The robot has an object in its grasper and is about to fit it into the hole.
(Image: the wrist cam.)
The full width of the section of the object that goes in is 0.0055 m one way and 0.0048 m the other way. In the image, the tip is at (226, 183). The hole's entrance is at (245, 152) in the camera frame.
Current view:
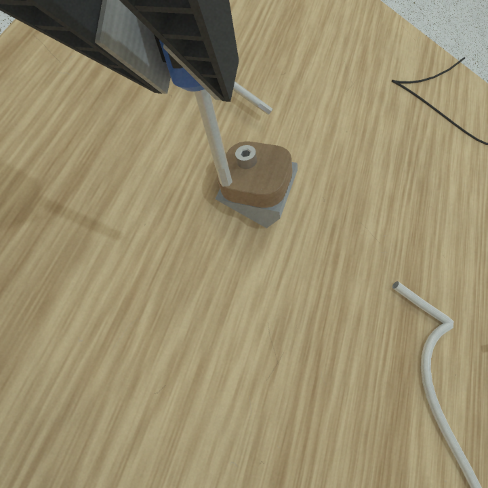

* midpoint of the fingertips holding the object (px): (195, 77)
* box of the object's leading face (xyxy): [220, 179, 232, 187]
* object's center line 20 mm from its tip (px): (216, 145)
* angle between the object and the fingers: 41 deg
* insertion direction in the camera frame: [0.14, 0.51, 0.85]
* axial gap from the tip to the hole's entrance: 42.2 mm
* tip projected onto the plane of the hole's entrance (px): (240, 233)
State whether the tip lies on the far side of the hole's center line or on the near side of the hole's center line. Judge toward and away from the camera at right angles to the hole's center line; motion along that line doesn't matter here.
near side
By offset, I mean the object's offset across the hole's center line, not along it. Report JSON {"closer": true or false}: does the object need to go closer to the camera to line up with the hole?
{"closer": false}
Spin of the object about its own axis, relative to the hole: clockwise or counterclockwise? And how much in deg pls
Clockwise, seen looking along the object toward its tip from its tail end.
Unclear from this view: somewhere between 38 deg clockwise and 3 deg clockwise. I'd look again from closer, or from another side.
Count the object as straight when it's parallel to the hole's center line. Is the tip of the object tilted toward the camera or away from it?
toward
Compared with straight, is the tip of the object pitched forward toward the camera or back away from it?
The tip is pitched forward toward the camera.
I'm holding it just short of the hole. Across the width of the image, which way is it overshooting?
To the left.
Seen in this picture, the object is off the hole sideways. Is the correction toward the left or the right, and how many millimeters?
Toward the right, 13.1 mm
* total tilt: 11 deg
